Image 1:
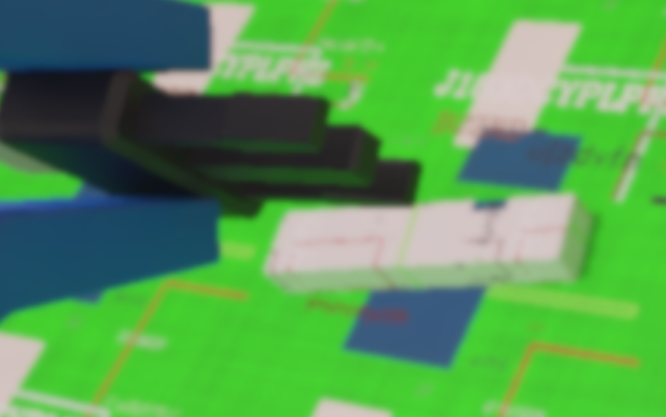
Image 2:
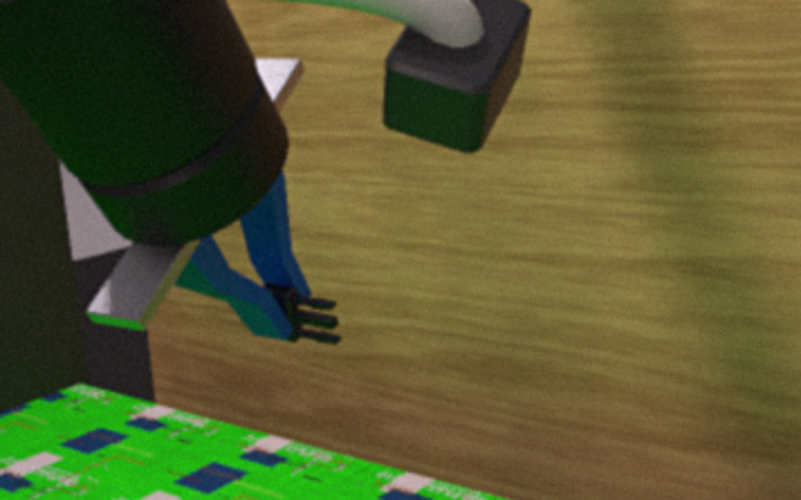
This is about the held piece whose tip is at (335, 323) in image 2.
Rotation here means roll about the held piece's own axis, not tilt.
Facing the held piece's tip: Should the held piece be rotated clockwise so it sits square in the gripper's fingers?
No
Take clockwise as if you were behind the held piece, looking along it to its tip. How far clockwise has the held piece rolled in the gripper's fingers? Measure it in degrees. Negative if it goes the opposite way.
-22
